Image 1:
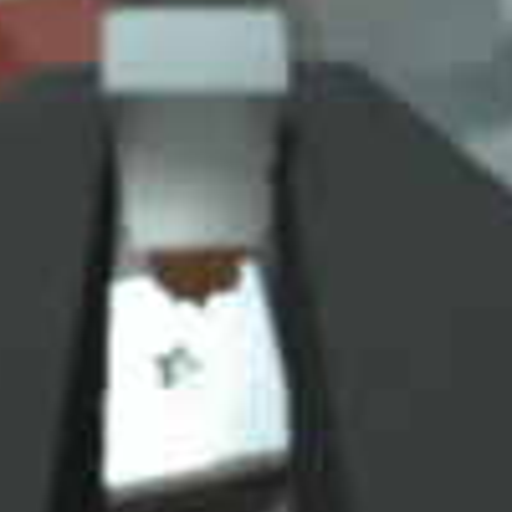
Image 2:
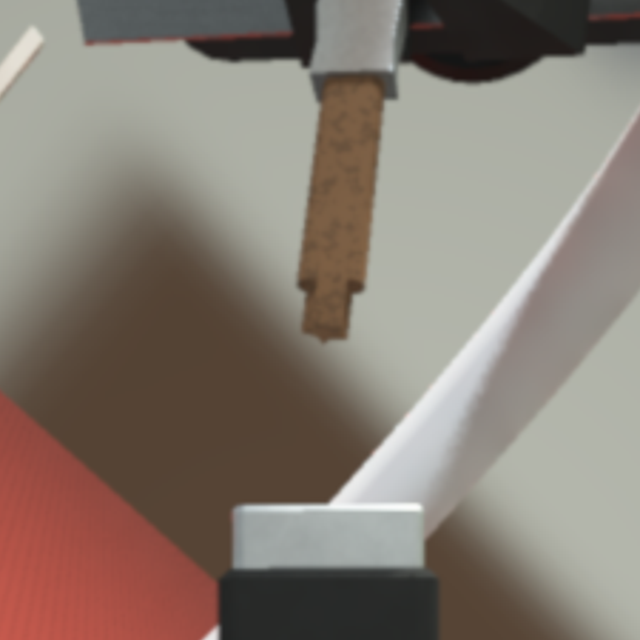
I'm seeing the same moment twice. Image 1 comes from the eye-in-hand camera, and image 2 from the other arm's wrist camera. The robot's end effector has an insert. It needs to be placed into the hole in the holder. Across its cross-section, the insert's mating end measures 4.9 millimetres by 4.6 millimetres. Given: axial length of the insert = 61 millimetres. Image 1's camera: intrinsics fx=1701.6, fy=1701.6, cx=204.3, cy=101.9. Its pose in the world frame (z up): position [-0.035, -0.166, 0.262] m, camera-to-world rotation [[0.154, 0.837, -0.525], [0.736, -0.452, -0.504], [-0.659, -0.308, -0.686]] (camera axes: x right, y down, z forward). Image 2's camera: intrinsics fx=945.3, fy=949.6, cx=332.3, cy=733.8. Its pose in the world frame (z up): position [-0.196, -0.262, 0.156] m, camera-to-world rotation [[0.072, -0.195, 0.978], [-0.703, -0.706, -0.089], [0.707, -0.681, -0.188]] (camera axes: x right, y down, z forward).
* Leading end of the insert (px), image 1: [196, 288]
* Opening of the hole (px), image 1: [178, 369]
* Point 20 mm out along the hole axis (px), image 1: [199, 300]
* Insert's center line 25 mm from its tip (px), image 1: [195, 220]
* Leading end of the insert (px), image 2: [325, 333]
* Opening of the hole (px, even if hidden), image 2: [328, 521]
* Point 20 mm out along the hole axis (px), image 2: [327, 324]
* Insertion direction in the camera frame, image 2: [0.01, 1.00, 0.05]
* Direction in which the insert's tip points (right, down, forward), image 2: [-0.11, 0.99, -0.07]
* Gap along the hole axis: 19 mm
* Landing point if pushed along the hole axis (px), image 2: [326, 519]
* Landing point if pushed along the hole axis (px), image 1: [177, 353]
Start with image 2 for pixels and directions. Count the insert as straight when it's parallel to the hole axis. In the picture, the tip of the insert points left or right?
left
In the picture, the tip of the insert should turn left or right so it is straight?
right
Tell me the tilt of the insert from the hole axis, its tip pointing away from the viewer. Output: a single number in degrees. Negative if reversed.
-7
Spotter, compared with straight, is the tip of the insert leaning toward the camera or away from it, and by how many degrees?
Toward the camera, 7°
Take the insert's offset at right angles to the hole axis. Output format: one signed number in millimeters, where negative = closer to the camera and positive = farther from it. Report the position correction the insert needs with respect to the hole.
1
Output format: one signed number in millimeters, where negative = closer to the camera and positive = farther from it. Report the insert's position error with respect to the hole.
-1
